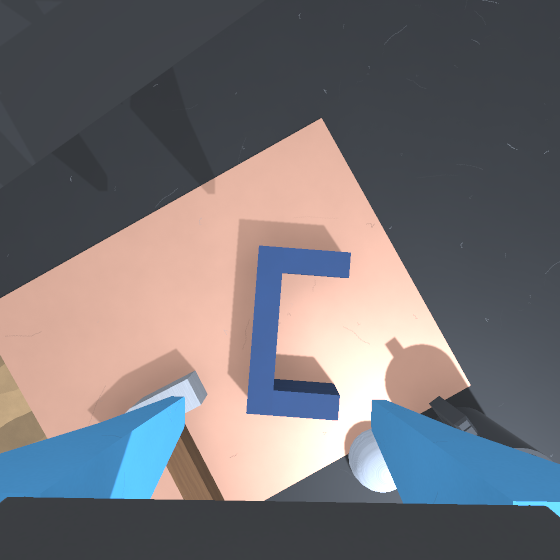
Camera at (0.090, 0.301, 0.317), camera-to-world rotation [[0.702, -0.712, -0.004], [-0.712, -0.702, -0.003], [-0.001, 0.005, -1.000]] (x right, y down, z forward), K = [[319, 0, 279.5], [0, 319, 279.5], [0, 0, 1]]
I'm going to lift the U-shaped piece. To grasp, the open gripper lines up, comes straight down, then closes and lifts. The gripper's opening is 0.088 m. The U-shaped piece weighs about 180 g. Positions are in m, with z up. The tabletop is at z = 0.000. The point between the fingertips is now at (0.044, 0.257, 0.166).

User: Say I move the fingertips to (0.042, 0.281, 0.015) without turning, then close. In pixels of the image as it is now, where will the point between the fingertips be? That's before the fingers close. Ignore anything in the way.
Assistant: (259, 328)

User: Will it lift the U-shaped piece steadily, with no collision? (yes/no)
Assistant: yes

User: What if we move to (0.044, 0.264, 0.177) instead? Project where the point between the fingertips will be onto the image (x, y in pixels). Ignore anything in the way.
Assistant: (267, 412)

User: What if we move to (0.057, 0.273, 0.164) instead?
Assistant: (274, 368)

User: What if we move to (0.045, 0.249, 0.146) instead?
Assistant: (291, 406)

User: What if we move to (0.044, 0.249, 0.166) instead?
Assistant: (290, 424)
